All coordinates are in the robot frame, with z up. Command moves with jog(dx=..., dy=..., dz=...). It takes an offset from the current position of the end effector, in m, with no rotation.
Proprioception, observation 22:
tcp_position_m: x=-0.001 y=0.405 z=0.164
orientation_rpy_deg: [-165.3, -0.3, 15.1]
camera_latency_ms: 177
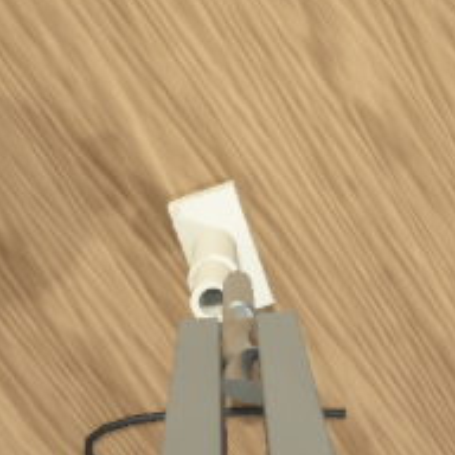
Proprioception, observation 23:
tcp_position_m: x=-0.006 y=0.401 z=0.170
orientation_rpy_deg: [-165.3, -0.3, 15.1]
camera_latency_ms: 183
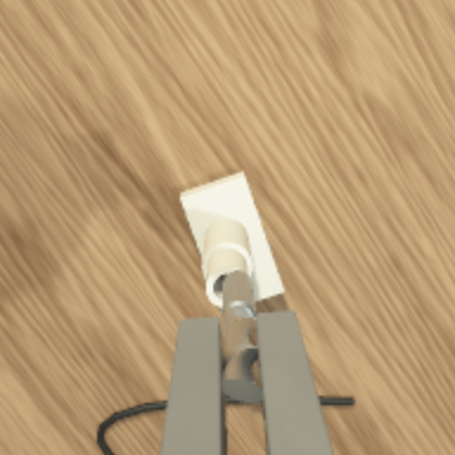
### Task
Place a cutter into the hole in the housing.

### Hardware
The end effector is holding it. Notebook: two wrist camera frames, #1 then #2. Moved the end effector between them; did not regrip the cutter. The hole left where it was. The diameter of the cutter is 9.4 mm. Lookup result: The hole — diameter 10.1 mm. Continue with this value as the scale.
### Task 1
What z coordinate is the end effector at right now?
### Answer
0.170 m
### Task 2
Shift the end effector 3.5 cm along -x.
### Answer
jog(dx=-0.035, dy=0.000, dz=0.000)
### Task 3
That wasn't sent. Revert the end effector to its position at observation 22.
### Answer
jog(dx=0.005, dy=0.004, dz=-0.006)
